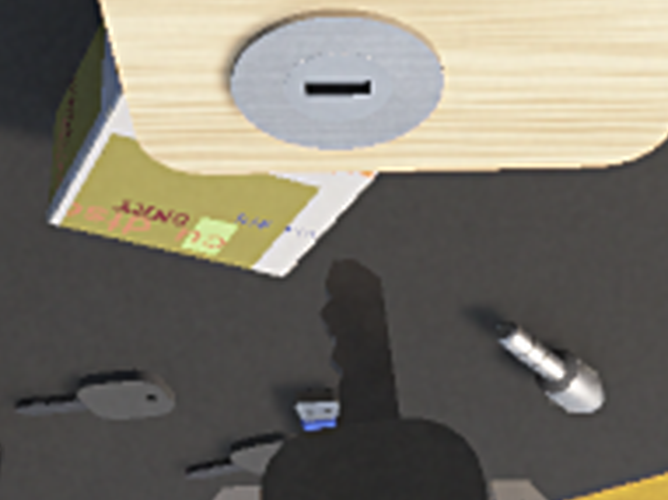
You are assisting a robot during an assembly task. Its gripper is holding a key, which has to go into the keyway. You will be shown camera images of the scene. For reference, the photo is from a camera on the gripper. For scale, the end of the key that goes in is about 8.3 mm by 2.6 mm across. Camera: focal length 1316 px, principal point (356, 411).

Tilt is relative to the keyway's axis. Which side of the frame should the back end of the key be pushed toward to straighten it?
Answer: Left
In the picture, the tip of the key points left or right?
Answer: left
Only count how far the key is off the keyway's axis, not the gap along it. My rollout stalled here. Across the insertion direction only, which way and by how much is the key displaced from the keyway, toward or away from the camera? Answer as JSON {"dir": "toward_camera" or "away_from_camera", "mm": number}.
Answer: {"dir": "toward_camera", "mm": 3.2}
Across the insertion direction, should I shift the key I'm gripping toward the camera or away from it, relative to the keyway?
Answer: I should shift it away from the camera.
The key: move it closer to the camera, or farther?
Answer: Farther
